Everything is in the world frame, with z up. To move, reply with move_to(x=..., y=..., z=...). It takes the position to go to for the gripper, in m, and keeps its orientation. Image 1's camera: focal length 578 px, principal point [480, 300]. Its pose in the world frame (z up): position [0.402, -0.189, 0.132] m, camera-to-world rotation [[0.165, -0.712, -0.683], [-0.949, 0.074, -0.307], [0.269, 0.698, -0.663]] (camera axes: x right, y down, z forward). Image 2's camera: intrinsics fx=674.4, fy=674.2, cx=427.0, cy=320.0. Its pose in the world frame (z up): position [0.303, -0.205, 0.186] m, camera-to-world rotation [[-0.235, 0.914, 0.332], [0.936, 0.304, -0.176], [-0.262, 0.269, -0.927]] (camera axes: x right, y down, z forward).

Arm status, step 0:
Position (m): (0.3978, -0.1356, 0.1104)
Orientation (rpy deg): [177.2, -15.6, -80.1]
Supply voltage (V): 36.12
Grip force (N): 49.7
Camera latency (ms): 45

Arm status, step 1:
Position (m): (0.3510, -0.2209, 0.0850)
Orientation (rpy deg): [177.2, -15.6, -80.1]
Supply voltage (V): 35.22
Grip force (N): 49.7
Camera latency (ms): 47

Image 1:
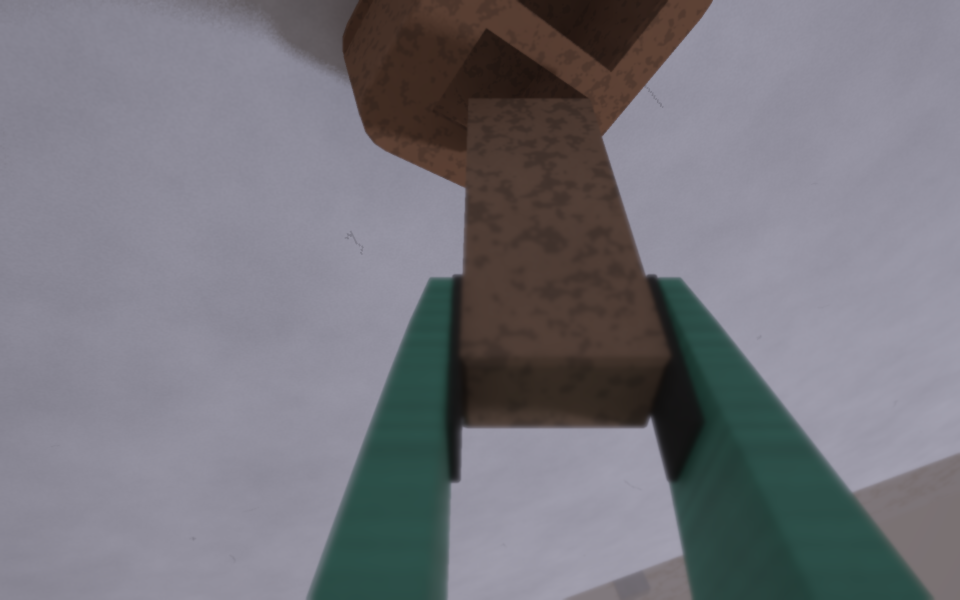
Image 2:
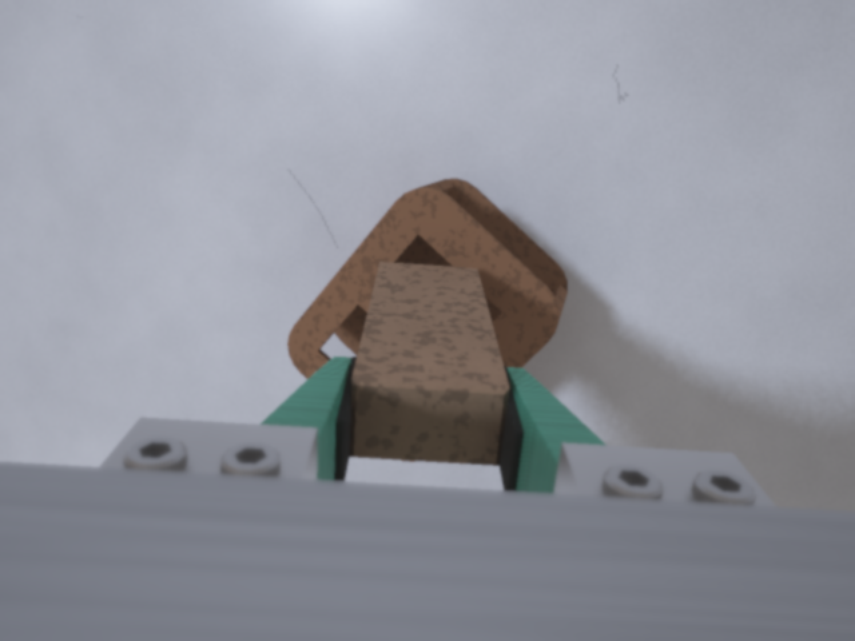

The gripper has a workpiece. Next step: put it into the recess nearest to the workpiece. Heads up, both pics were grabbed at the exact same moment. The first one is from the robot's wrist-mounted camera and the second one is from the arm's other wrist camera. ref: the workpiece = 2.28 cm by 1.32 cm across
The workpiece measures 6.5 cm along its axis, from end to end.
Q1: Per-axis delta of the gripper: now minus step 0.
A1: (-0.0468, -0.0853, -0.0254)
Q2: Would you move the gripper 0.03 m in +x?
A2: move_to(x=0.3810, y=-0.2209, z=0.0850)
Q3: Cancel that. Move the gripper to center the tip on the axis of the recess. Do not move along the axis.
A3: move_to(x=0.3536, y=-0.2190, z=0.0850)
